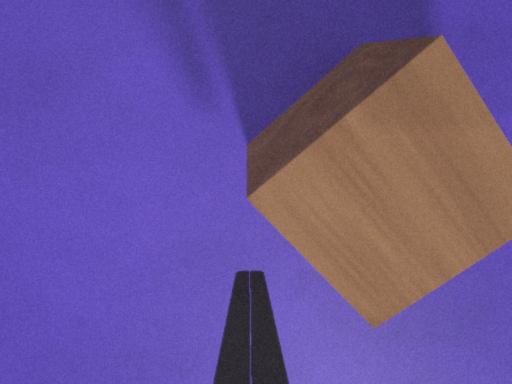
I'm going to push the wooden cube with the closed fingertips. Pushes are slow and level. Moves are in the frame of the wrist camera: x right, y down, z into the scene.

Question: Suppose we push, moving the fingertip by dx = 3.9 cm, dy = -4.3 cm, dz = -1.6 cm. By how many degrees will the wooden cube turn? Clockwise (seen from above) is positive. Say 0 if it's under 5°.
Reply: 12
